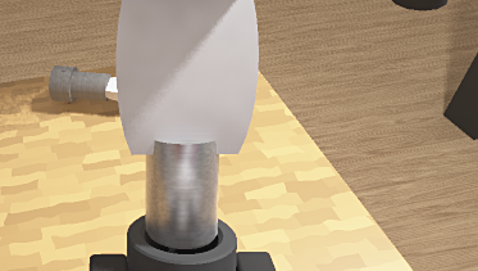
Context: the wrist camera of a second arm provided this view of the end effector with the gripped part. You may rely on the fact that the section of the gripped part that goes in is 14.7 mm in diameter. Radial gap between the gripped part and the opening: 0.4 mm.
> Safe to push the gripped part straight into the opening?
Yes. It's lined up and straight, so slide it straight in.
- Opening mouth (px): (181, 232)
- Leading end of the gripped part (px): (181, 231)
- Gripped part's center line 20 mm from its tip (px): (182, 138)
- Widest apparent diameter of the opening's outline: 75 px
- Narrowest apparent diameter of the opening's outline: 36 px
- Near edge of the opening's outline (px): (180, 251)
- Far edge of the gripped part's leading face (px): (181, 216)
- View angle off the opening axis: 62 deg
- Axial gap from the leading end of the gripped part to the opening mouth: 0.1 mm
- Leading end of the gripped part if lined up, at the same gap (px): (181, 231)
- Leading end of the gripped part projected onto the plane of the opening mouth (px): (181, 232)
